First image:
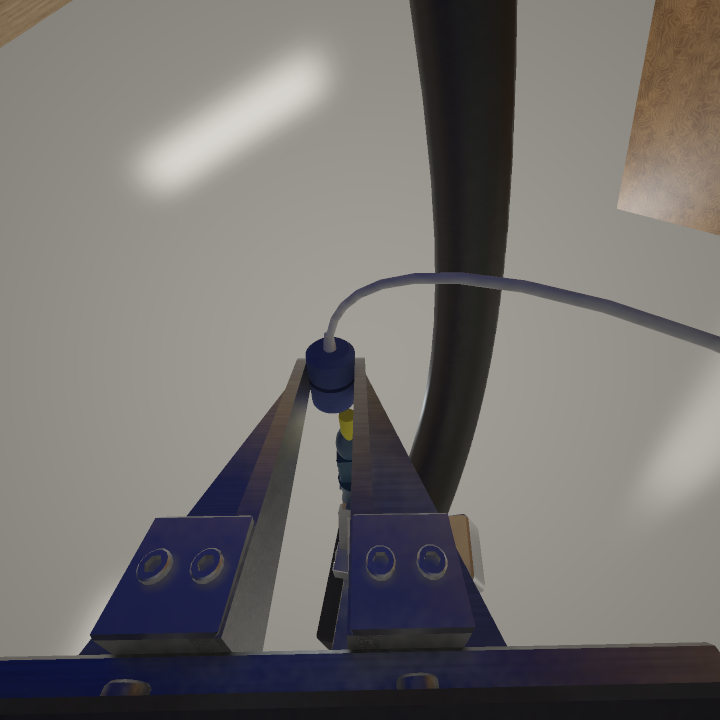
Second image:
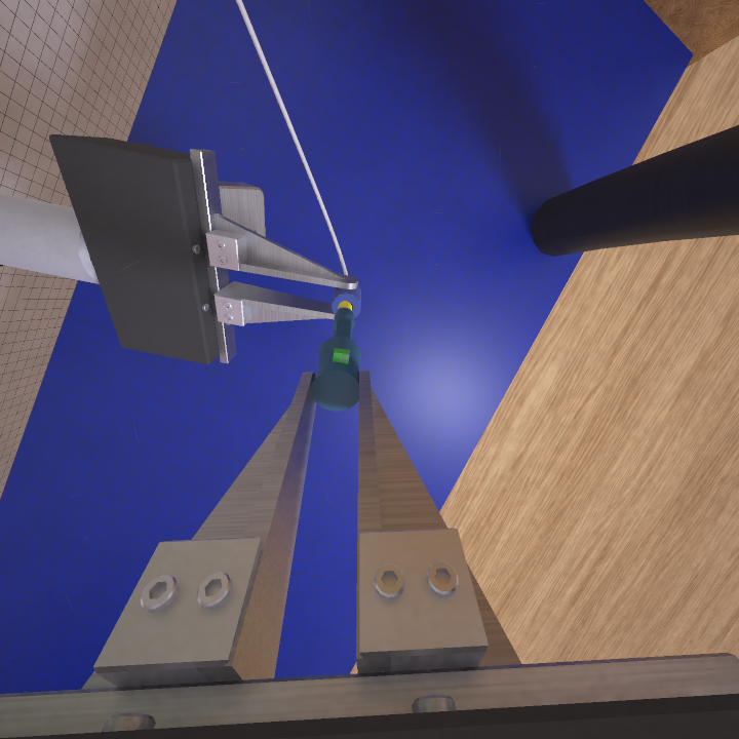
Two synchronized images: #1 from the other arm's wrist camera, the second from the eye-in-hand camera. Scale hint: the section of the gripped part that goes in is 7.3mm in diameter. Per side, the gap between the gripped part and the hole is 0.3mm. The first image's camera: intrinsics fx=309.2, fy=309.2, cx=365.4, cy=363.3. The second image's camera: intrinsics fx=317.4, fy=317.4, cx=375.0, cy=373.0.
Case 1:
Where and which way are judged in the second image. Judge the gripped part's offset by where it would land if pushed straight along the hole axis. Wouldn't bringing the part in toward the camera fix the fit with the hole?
No
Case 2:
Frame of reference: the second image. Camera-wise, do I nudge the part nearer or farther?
farther
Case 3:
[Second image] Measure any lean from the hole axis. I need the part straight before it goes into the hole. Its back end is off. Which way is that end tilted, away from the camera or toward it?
Toward the camera.
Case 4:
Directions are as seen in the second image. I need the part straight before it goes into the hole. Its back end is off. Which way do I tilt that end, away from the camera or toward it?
Away from the camera.
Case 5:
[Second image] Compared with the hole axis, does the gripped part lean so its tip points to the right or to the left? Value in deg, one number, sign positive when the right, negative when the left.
-0.7
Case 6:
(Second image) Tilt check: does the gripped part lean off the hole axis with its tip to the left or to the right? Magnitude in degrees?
0.7° left
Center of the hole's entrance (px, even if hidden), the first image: x=334, y=397
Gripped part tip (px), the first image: x=347, y=415
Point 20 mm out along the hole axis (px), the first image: x=336, y=428
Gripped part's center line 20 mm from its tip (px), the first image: x=350, y=442
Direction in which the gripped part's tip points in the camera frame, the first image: [-0.03, -0.73, -0.68]
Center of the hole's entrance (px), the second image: x=346, y=307
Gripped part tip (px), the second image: x=345, y=307
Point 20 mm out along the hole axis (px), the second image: x=343, y=323
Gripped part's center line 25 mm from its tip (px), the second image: x=343, y=327
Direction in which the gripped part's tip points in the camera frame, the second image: [-0.04, -0.55, 0.83]
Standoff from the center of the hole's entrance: 10.5 mm
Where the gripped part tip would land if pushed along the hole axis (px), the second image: x=346, y=299
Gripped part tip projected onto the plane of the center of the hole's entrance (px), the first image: x=346, y=397
